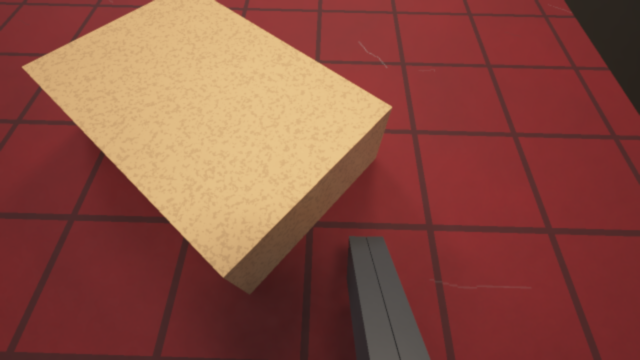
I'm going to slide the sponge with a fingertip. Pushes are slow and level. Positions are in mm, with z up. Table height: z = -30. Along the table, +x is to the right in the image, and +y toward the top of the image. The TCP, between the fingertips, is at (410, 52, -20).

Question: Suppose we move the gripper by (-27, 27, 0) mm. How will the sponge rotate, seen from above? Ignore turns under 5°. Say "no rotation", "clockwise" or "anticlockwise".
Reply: no rotation

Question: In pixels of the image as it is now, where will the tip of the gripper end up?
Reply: (279, 176)

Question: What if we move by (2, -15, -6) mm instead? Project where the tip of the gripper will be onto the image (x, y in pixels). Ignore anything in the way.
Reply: (370, 314)

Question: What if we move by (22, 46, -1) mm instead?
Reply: (411, 135)

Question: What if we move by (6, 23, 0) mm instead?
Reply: (376, 189)
